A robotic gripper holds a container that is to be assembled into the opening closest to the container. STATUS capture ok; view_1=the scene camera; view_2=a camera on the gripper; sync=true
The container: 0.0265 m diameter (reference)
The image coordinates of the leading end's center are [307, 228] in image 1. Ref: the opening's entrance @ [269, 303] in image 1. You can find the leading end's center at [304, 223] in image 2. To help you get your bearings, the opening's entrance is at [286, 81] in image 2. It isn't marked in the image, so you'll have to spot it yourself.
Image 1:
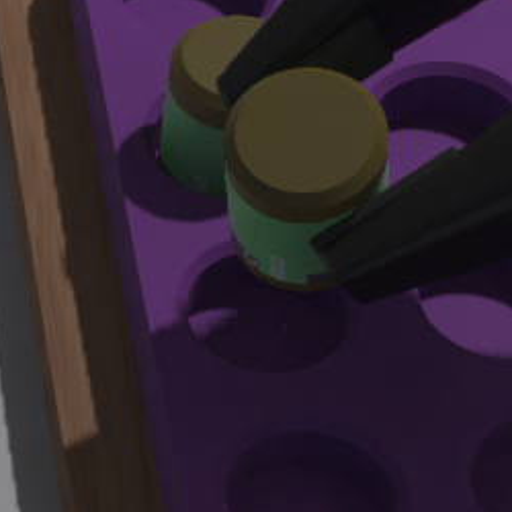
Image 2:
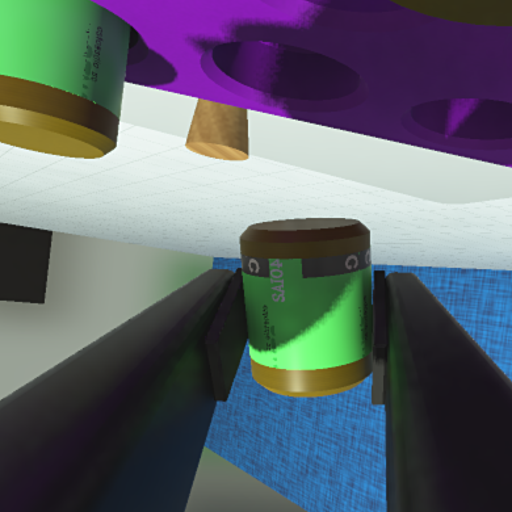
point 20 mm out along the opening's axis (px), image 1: [283, 230]
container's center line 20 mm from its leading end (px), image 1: [306, 171]
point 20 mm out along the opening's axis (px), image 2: [273, 180]
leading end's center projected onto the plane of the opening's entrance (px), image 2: [321, 86]
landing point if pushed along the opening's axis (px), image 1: [287, 332]
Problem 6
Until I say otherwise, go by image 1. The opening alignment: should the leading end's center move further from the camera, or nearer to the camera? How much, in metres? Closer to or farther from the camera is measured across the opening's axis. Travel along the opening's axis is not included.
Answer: further, 0.0060 m
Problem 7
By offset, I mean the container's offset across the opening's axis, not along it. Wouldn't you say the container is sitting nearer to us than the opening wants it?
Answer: Yes
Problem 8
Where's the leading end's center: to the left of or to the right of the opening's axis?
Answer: right
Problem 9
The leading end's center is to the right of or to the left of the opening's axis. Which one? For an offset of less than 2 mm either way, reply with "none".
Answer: right
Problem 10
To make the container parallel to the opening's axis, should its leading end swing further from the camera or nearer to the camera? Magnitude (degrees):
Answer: nearer, 16°
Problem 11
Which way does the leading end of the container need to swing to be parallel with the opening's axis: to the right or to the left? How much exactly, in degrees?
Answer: left, 6°
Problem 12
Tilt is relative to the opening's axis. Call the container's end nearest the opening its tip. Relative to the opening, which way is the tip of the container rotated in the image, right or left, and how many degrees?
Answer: Right, 6 degrees
